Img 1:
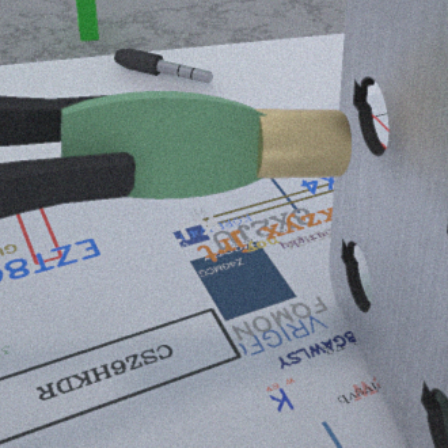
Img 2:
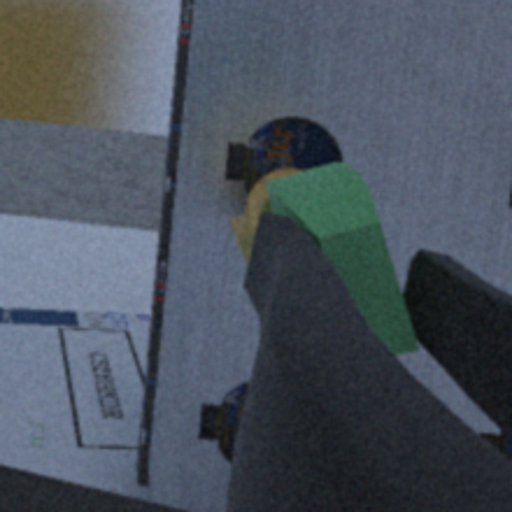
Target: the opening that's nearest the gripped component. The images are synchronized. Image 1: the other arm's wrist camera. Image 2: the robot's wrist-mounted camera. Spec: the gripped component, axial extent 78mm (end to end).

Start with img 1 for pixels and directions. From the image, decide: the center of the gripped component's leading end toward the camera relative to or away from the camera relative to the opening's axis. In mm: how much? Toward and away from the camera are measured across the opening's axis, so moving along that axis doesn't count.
5.6 mm away
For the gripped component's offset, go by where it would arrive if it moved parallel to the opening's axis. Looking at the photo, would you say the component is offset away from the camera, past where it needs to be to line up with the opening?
Yes
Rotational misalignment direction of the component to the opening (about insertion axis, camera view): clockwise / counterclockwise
counterclockwise
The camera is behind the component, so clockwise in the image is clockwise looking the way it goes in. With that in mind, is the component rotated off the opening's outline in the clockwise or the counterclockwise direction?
It's rotated off in the counterclockwise direction.
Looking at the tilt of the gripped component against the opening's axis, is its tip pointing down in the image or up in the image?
Down
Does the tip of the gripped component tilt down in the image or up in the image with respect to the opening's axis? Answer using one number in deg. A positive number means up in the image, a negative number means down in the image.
-8
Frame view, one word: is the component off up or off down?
down
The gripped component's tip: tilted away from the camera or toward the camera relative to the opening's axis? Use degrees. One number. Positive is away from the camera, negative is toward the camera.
2
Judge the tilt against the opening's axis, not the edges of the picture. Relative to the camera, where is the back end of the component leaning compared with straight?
Toward the camera
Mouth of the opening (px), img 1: [372, 116]
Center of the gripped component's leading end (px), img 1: [340, 143]
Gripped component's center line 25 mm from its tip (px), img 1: [257, 143]
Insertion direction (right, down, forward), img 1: [0.94, -0.14, 0.33]
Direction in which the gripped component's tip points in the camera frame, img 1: [0.94, 0.01, 0.35]
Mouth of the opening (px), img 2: [291, 167]
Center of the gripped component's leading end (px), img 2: [290, 214]
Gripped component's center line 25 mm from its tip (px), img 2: [308, 231]
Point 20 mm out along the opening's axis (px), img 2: [308, 189]
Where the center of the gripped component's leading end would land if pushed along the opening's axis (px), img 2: [283, 202]
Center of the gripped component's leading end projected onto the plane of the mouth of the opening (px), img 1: [368, 138]
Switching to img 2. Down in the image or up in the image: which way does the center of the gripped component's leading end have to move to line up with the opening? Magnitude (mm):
8.2 mm up
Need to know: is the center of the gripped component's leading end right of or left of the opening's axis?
Left
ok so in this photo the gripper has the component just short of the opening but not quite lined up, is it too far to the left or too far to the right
too far to the left
